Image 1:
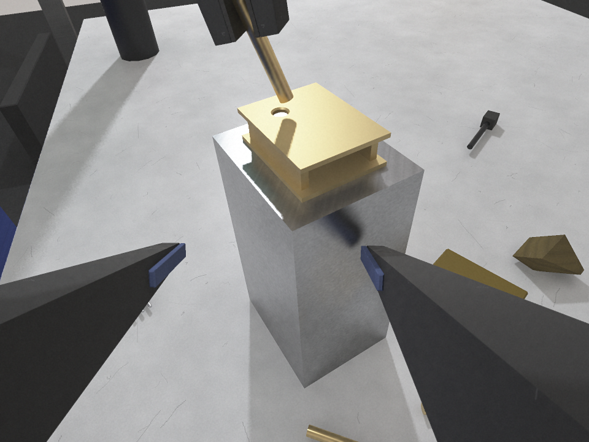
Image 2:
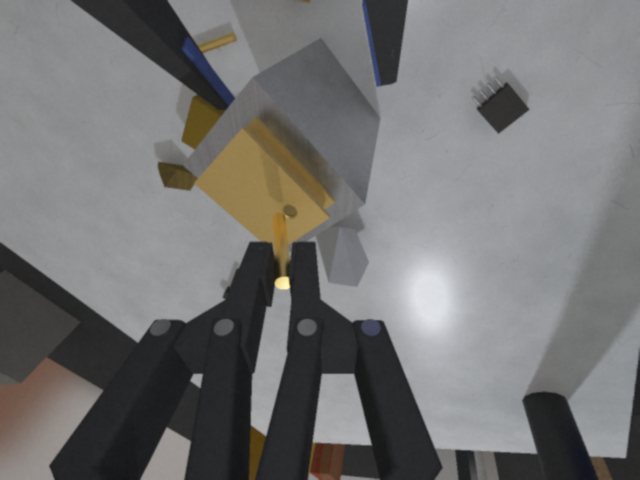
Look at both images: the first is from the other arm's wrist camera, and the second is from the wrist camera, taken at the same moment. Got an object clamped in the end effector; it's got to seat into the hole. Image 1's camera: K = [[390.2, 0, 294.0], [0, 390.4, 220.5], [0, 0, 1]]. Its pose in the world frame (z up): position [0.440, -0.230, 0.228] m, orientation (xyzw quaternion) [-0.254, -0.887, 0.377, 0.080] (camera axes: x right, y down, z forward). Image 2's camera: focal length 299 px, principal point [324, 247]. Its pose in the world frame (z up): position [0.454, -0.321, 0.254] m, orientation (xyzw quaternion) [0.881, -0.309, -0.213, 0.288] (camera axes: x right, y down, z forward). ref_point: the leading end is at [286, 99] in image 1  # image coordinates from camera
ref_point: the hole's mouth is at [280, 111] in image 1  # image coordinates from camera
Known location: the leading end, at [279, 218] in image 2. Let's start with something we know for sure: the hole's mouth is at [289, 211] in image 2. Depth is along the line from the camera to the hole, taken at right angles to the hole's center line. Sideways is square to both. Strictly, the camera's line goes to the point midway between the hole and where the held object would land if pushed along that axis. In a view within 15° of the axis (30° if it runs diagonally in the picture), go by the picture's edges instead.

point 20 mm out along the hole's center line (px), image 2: [273, 241]
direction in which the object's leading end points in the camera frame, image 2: [-0.16, -0.63, 0.76]
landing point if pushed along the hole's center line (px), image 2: [282, 211]
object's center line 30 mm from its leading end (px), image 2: [282, 268]
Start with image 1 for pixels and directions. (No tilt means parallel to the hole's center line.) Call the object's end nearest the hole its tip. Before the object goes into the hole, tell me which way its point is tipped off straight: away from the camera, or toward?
Toward
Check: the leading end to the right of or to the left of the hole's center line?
right
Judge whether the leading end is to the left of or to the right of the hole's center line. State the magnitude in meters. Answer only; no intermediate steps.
right, 0.0027 m
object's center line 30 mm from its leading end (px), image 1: [248, 15]
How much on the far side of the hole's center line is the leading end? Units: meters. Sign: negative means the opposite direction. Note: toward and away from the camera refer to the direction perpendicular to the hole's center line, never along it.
-0.0006
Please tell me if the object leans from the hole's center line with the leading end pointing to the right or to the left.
right
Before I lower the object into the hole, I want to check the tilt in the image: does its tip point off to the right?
Yes
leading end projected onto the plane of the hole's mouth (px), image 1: [287, 112]
